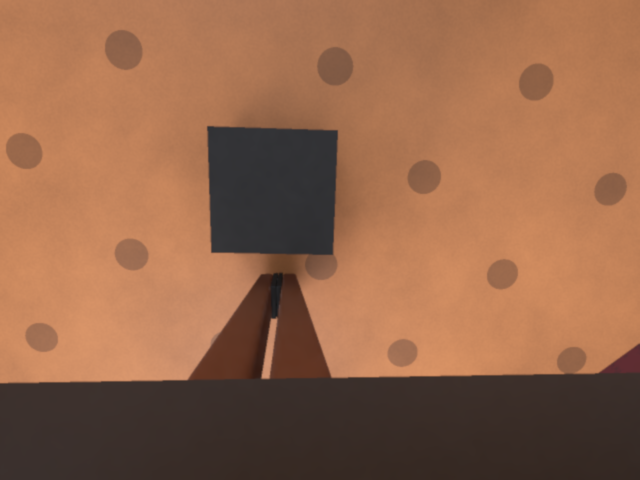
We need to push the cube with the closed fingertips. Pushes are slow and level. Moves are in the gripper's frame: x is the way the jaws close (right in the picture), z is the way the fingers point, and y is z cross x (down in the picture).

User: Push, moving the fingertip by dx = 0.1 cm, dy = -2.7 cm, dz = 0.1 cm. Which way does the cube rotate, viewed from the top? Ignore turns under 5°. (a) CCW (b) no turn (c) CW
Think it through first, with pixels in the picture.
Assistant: The push goes from [278, 287] to [278, 217].
In the picture, it goes mostly up.
The center of mass is at [276, 186]. Projected to the push's height, it's at [279, 181].
The push's line passes through the center of mass.
Pushing up, through the center of mass, slides it with almost no turn.
Answer: b

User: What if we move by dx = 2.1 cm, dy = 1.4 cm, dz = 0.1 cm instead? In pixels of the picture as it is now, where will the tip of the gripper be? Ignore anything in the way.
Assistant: [332, 317]

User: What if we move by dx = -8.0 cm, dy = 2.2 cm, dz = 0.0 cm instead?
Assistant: [77, 341]
